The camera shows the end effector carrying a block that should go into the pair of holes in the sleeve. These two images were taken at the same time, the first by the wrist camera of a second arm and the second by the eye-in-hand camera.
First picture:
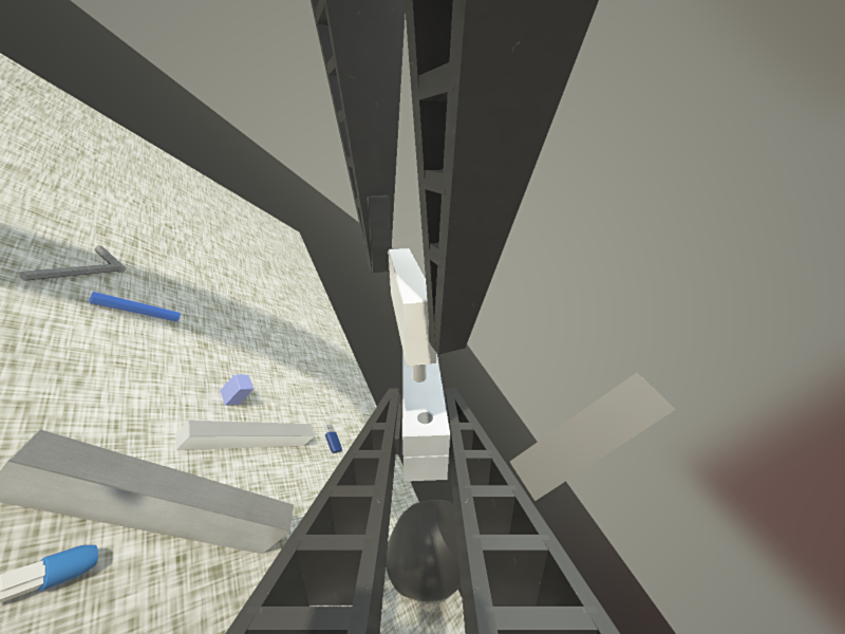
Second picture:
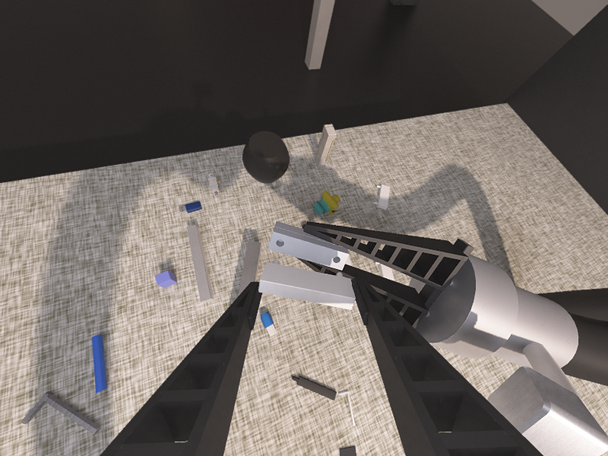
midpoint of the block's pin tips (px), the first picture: [410, 343]
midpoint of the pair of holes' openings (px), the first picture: [421, 375]
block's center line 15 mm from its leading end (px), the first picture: [408, 307]
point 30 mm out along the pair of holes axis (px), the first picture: [422, 310]
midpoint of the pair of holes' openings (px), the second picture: [308, 251]
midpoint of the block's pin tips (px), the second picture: [307, 268]
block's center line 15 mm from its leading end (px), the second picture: [307, 280]
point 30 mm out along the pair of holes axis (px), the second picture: [309, 273]
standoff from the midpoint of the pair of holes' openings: 16.2 mm
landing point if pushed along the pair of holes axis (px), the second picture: [307, 257]
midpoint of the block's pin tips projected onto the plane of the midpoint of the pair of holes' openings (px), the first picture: [410, 376]
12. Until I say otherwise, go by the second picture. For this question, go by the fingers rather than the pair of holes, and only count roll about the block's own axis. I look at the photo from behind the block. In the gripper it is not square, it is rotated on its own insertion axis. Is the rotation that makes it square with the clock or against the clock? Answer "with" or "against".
against
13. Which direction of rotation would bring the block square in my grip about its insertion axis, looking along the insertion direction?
Counterclockwise
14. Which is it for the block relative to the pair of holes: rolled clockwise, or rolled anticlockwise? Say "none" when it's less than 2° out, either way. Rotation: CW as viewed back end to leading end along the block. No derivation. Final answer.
anticlockwise
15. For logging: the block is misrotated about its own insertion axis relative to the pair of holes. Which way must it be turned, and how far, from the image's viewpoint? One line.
clockwise 7 degrees
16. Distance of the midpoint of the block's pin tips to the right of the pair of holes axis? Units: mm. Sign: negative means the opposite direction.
-1.0
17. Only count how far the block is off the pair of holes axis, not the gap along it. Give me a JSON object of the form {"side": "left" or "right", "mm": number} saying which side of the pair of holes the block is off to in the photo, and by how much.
{"side": "left", "mm": 1.0}
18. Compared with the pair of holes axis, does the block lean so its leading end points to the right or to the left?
right
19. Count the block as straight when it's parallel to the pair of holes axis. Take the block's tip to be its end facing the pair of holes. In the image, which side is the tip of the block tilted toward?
Right
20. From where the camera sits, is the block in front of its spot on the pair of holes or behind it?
behind
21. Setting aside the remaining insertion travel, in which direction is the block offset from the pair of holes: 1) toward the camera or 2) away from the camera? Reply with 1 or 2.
2
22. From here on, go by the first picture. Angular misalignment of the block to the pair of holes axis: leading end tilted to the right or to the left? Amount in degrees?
1° right
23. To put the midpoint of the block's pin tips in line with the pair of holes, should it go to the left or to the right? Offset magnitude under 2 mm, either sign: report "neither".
right
